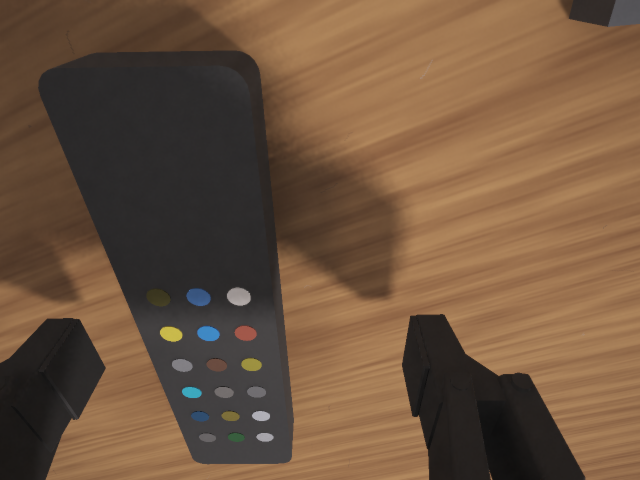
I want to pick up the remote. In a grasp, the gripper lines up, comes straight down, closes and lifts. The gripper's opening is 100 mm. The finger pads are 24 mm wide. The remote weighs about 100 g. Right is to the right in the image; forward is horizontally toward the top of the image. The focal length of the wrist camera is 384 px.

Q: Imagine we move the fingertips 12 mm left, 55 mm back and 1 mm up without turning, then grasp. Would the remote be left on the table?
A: Yes

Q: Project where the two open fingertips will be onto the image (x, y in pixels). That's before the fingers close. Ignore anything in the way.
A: (108, 436) and (357, 434)

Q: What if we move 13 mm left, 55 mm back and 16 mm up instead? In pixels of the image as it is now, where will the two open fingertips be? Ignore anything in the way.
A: (89, 477) and (359, 475)

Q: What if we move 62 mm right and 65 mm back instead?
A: (294, 447) and (534, 445)

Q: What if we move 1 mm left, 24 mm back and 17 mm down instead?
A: (133, 349) and (387, 346)
